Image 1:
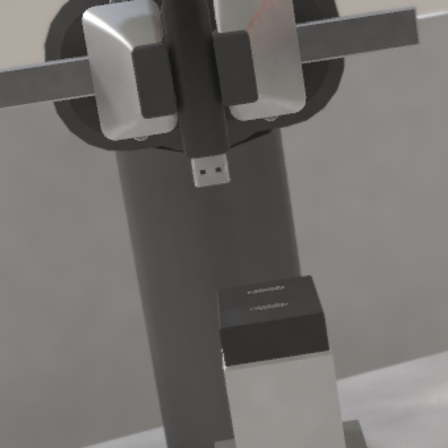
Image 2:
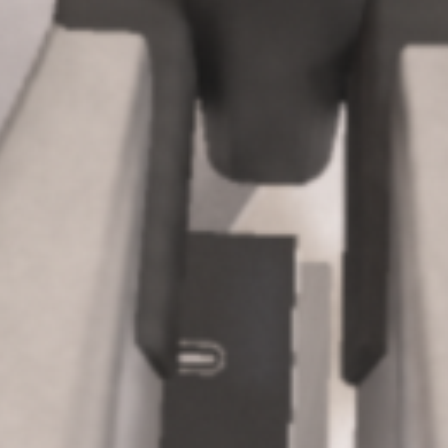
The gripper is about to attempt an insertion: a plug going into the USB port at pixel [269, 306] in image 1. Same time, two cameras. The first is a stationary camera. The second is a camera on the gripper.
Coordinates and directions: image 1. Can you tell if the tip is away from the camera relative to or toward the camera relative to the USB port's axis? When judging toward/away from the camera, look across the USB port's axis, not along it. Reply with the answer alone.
toward
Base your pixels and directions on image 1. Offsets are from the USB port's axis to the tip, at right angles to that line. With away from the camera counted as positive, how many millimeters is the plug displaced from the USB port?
-12.2 mm
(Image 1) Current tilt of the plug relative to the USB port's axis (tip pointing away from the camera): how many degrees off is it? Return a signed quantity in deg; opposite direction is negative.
0
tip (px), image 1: (212,184)
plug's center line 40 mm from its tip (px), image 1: (185,12)
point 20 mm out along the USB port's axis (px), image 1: (257,228)
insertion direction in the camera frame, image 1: [0.14, 0.94, 0.31]
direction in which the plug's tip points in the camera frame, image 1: [0.14, 0.94, 0.31]
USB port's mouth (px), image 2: (184,357)
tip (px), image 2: (268,173)
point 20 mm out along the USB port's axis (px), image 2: (172,327)
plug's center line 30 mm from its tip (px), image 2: (274,21)
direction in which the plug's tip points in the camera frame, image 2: [-0.02, 0.48, 0.88]
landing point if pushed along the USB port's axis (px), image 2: (264,262)
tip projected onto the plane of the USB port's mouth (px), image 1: (235,323)
